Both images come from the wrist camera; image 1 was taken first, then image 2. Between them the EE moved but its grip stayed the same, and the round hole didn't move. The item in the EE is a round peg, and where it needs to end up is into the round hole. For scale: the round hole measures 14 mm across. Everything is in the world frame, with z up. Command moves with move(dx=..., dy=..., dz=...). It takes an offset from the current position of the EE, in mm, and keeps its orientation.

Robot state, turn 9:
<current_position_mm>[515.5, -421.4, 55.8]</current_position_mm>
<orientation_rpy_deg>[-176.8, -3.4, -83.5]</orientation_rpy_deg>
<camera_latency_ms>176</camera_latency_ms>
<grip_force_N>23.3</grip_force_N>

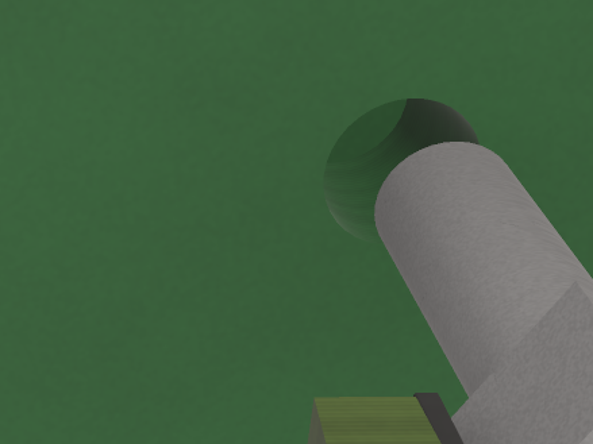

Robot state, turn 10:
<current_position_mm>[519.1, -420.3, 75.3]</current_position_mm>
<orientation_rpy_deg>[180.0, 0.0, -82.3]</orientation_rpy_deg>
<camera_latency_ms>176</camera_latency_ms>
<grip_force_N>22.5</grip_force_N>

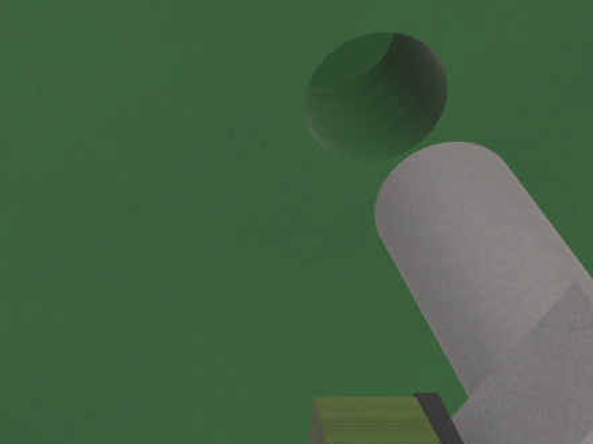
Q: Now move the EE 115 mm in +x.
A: move(dx=115.0, dy=0.0, dz=0.0)

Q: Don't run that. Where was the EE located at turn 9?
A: [515.5, -421.4, 55.8]

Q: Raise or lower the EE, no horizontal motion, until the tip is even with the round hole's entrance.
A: move(dx=0.0, dy=0.0, dz=-22.5)
